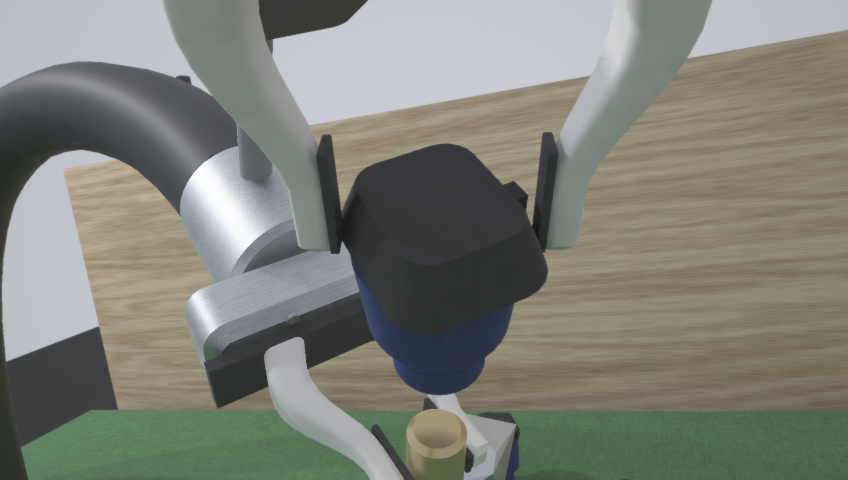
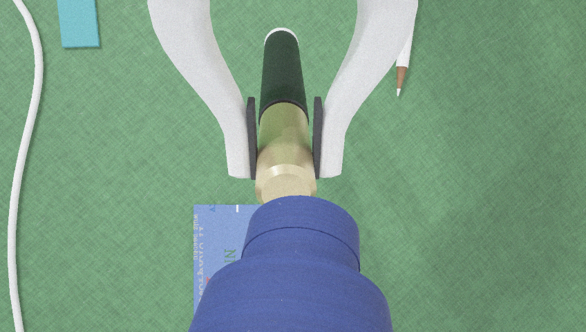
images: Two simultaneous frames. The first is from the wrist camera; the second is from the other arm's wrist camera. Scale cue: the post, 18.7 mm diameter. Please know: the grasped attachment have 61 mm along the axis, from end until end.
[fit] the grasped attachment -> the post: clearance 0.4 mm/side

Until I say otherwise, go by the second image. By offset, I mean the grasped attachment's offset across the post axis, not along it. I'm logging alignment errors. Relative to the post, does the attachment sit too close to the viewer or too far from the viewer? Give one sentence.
It sits too close to the viewer.
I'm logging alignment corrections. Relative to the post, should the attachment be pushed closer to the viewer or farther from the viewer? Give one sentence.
It should be pushed farther from the viewer.
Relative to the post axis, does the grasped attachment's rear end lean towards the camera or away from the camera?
away
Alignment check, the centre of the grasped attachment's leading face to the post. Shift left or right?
left
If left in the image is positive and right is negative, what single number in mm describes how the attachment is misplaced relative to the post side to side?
-4.1 mm
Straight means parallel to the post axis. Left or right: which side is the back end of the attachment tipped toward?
Left
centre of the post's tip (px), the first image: [436, 428]
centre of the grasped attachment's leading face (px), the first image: [438, 355]
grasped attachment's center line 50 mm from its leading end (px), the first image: [438, 232]
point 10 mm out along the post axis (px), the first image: [437, 406]
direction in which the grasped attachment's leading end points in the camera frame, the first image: [0.02, 0.71, 0.70]
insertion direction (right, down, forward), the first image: [-0.01, 0.83, 0.56]
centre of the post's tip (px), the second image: [286, 194]
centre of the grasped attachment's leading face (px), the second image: [303, 234]
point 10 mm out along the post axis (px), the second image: [286, 215]
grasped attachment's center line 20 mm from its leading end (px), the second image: [295, 308]
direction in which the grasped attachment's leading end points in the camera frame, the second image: [0.10, -0.64, 0.76]
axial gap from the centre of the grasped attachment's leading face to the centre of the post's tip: 24.3 mm
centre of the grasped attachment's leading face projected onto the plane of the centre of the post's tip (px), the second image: [298, 178]
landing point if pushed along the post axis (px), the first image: [436, 411]
